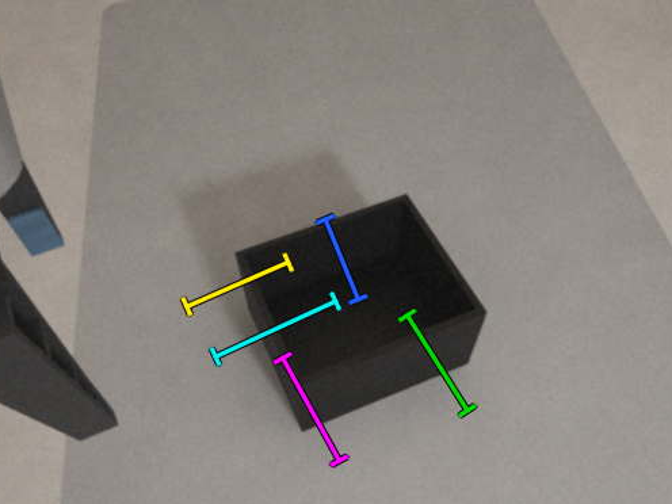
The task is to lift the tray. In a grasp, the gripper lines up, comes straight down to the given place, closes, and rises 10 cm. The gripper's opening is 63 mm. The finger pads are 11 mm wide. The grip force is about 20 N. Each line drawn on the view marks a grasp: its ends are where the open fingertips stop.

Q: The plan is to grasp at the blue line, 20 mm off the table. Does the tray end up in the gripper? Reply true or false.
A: true
